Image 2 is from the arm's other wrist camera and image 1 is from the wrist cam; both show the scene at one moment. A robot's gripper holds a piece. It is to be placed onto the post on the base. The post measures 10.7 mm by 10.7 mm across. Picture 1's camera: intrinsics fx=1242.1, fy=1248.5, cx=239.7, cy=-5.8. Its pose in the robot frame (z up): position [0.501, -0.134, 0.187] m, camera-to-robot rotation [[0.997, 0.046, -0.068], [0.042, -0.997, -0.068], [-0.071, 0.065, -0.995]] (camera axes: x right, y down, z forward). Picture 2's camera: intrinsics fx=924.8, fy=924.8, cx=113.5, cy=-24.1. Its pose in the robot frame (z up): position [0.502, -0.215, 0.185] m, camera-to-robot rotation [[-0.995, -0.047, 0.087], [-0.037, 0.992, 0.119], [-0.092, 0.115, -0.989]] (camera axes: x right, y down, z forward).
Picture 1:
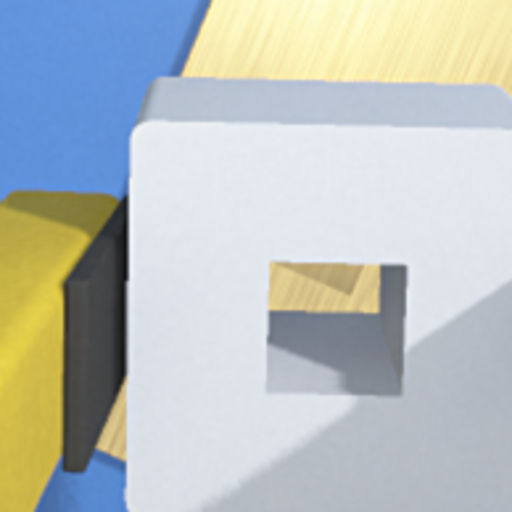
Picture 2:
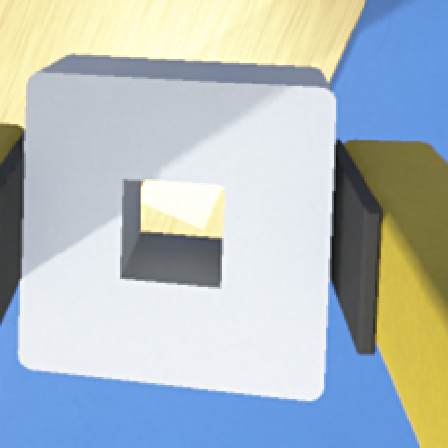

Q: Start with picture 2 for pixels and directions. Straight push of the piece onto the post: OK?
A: No. Swing the piece's rear end 4 deg right and 4 deg away from the camera, pivoting on its leading end. Turn it 21 deg clockwise, as seen from its rear end. Move the piece 1 mm away from the camera. Then guide it straight on.
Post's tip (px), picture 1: [325, 232]
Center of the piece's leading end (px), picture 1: [321, 254]
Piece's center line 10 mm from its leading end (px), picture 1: [328, 290]
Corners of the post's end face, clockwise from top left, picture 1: [298, 169], [389, 207], [351, 296], [261, 257]
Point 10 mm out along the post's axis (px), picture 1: [324, 258]
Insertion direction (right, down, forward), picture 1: [0.07, -0.06, 1.00]
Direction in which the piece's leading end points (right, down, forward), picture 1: [0.00, -0.14, 0.99]
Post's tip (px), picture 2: [184, 183]
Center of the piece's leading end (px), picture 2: [185, 190]
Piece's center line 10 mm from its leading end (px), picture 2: [179, 211]
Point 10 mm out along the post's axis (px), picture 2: [182, 207]
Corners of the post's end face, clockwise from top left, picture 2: [164, 136], [231, 165], [203, 229], [137, 200]
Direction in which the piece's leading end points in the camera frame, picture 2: [0.16, -0.04, 0.99]
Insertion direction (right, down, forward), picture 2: [0.09, -0.11, 0.99]
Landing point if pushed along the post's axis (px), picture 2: [186, 177]
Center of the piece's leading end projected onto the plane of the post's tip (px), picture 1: [322, 240]
